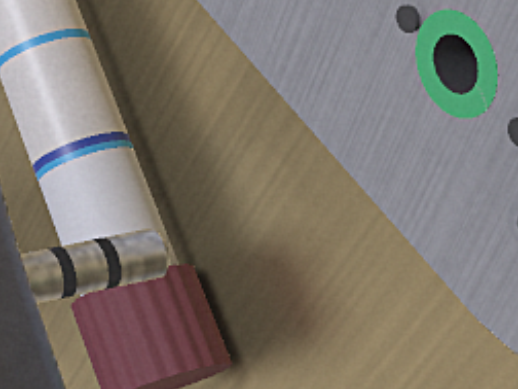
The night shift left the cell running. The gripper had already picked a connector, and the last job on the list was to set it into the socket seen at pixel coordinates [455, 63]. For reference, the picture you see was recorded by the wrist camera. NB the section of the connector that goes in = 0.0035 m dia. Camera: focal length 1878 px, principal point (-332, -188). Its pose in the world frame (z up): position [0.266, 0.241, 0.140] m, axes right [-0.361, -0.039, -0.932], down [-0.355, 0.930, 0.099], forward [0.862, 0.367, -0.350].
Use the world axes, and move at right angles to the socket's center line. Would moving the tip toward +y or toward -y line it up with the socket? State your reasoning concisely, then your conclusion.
Move toward the bottom of the picture ≈ -8.6 mm, along [-0.61, 0.79, 0.00]
Move away from the viewer ≈ -14.2 mm, along [0.79, 0.61, 0.00]
y: -8.6 × 0.79 + -14.2 × 0.61 = -15.5 mm
So: -y
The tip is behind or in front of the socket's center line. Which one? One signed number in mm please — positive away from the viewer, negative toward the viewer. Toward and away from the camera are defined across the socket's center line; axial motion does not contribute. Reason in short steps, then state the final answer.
Tip at (161, 251), socket at (455, 63)
Gap along the axis ≈ 17.7 mm
Pushed straight in, it lands at (359, 208)
Its miss has a component of 133.2 px away from the viewer
Scale that way ≈ 9.37 px/mm
Offset = 133.2 / 9.37 = 14.2 mm
So: 14.2
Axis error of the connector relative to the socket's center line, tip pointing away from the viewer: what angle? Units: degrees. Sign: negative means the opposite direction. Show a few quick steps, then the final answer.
Tip at (161, 251)
10 mm back along its center line: (35, 277)
If it were straight, that would be at (41, 277)
The difference has a component of 6.5 px away from the viewer
At about 7.0 px/mm, that's 6.5 / 7.0 = 0.9 mm
Its tail end leans asin(0.9 / 10) = 5° that way, so its tip points toward the viewer
So: -5
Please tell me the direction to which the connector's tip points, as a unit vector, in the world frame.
[-0.08, -0.05, -1.00]
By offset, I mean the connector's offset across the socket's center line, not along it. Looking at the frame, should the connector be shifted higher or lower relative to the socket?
Higher
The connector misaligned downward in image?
Yes
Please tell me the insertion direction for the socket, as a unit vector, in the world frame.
[0.00, 0.00, -1.00]
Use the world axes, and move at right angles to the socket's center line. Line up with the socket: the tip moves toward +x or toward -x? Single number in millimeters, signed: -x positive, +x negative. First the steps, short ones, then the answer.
Move toward the bottom of the picture ≈ -8.6 mm, along [-0.61, 0.79, 0.00]
Move away from the viewer ≈ -14.2 mm, along [0.79, 0.61, 0.00]
x: -8.6 × -0.61 + -14.2 × 0.79 = -6.0 mm
So: 6.0
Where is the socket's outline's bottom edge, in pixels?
(464, 93)
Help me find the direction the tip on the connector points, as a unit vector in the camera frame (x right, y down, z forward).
[0.96, -0.12, 0.26]
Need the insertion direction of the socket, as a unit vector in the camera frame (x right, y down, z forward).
[0.93, -0.10, 0.35]
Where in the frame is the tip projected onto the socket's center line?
(245, 102)
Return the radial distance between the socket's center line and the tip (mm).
16.6 mm
